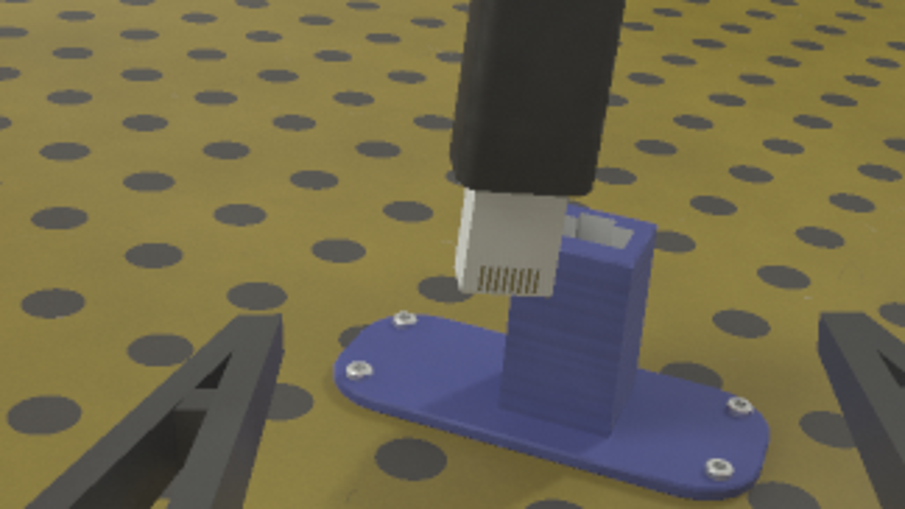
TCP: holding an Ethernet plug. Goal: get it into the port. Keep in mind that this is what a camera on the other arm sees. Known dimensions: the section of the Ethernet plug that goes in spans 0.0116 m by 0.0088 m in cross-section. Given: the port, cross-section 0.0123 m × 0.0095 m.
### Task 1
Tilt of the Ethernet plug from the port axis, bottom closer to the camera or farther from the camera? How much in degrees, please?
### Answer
Farther, 1°

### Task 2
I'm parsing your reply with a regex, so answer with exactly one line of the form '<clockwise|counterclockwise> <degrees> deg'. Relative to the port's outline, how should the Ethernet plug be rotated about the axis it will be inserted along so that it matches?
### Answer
clockwise 28 deg

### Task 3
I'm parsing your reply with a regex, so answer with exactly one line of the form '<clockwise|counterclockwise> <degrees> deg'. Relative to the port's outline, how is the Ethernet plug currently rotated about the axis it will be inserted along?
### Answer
counterclockwise 28 deg

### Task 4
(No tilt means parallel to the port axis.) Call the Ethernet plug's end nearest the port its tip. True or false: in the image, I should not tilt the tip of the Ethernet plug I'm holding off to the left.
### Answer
True

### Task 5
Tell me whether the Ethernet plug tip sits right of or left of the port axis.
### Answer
Left

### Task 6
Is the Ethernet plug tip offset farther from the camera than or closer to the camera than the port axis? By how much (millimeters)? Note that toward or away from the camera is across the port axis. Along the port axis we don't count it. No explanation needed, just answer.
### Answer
Closer, 30.2 mm

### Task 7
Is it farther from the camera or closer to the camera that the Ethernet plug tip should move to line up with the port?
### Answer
Farther

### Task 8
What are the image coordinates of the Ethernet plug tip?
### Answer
(502, 283)

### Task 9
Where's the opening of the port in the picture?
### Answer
(589, 230)

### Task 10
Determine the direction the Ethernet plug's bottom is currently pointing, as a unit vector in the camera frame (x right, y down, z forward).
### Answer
[-0.14, 0.94, 0.31]

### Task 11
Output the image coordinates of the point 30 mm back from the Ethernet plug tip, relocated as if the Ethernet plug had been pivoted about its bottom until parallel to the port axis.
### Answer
(526, 58)

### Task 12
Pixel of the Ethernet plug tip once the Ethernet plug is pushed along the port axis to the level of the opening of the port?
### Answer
(498, 316)

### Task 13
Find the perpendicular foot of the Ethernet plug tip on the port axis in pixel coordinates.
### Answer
(592, 201)

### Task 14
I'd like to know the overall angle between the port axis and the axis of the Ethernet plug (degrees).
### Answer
3°
